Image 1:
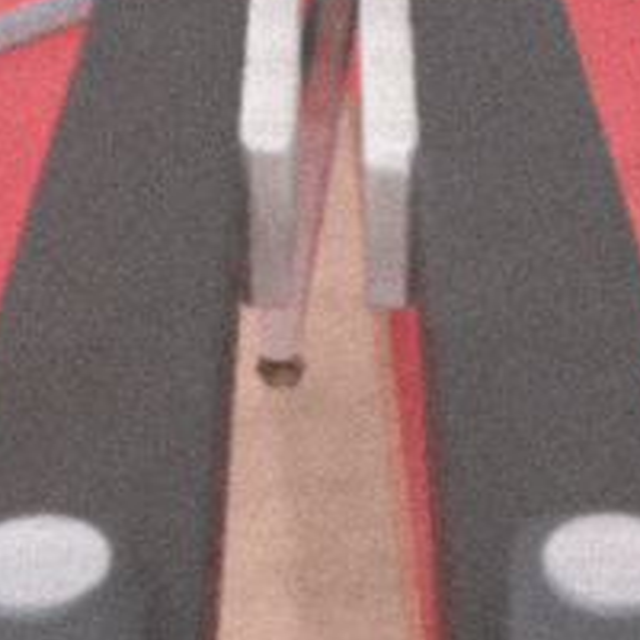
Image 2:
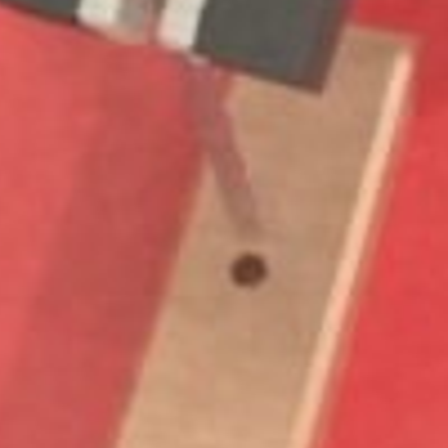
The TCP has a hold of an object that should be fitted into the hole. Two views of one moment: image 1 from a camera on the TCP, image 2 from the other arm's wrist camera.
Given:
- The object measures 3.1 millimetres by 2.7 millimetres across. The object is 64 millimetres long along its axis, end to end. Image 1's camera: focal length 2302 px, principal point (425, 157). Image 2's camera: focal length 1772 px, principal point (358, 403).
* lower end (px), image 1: (278, 343)
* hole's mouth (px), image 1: (281, 366)
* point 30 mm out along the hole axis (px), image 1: (273, 129)
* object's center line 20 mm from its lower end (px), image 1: (305, 178)
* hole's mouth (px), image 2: (249, 270)
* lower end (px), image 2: (250, 231)
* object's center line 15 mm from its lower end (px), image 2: (219, 136)
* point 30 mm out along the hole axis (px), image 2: (223, 74)
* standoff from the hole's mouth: 0.005 m
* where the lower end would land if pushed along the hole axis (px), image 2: (254, 261)
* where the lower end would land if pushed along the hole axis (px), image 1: (279, 380)
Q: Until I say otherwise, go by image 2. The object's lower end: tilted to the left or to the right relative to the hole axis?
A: right
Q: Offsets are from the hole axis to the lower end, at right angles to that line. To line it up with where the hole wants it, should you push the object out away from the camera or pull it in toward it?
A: Pull in
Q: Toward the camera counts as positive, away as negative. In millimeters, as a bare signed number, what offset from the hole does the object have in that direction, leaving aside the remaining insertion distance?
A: -1
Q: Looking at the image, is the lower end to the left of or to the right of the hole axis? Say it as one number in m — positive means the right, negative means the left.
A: 0.001
